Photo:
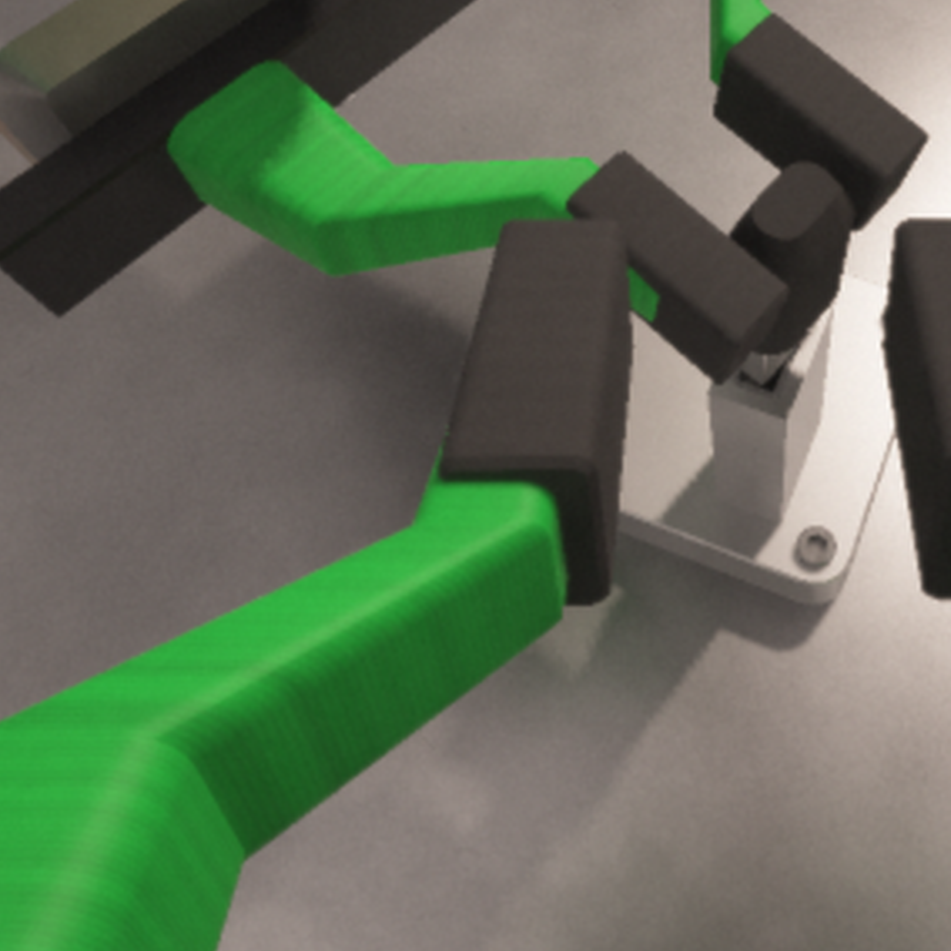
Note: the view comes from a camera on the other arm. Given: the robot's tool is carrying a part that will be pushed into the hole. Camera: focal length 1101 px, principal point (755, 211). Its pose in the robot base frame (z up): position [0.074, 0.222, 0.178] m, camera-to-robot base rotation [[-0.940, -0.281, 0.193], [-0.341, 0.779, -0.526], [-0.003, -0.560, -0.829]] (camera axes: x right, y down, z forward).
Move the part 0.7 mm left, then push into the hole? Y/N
No. Tilt the part's back end 4 degrees farther from the camera, pivoting on its bottom. Twist it 18 degrees counterclockwise, as seen from its back end. Then make that move, and push it straight in.
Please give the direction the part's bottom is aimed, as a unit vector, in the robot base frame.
[0.05, -0.05, -1.00]
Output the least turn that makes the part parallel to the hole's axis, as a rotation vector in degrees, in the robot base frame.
[3, 3, 0]
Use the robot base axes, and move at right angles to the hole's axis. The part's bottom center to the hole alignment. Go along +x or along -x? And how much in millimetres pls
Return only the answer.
+x, 0.6 mm
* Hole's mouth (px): (772, 345)
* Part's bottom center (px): (778, 342)
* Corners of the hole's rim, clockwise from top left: (772, 299), (807, 311), (773, 393), (737, 380)
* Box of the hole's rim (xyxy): [737, 299, 807, 393]
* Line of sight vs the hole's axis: 27 degrees
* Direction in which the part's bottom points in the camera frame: [-0.03, 0.51, 0.86]
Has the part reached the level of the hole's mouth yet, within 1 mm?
Yes
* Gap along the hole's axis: 0.4 mm
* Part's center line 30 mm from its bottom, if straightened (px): (782, 210)
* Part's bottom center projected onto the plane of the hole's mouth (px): (778, 343)
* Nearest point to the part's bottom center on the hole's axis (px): (772, 343)
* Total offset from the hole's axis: 0.8 mm
